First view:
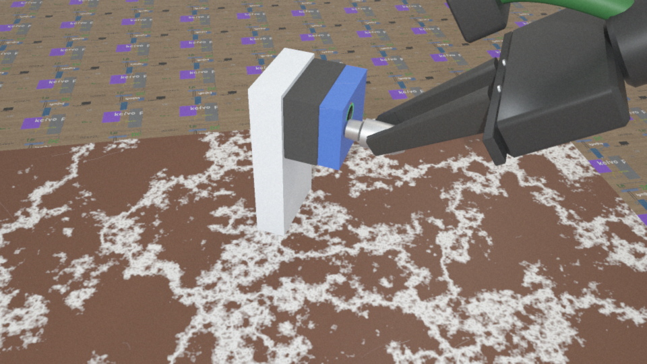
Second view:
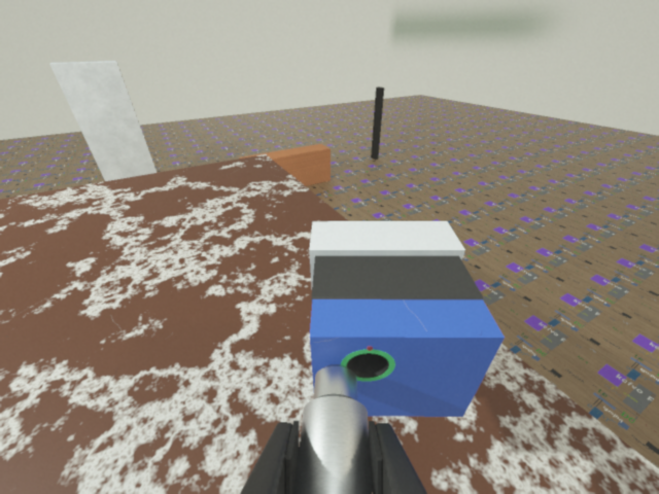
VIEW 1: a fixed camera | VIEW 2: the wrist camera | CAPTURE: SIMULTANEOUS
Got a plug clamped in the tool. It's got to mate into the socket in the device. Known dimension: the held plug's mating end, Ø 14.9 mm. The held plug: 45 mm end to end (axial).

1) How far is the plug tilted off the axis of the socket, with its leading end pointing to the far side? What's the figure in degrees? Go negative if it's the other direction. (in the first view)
1

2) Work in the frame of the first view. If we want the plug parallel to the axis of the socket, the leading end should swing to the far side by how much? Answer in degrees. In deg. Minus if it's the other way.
-1

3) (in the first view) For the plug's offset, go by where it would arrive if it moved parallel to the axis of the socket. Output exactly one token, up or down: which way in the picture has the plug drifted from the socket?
down

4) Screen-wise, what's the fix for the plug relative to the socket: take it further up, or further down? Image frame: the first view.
Take it further up on the screen.

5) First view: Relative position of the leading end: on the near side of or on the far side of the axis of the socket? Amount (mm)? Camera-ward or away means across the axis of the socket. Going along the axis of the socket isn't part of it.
7 mm to the near side

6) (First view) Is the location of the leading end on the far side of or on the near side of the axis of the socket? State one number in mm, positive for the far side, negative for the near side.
-7

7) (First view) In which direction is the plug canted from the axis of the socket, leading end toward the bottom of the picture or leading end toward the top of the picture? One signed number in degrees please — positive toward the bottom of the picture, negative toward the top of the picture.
-2
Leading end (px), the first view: (345, 127)
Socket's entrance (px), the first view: (349, 115)
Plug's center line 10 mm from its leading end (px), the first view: (358, 131)
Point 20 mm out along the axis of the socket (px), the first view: (376, 121)
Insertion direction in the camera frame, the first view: [-0.94, -0.23, 0.23]
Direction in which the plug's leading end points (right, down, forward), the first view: [-0.93, -0.26, 0.24]
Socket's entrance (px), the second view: (367, 366)
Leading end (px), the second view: (336, 372)
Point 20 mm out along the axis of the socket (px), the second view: (374, 426)
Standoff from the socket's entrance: 0 mm
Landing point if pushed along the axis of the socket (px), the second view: (336, 371)
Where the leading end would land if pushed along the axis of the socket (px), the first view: (344, 127)
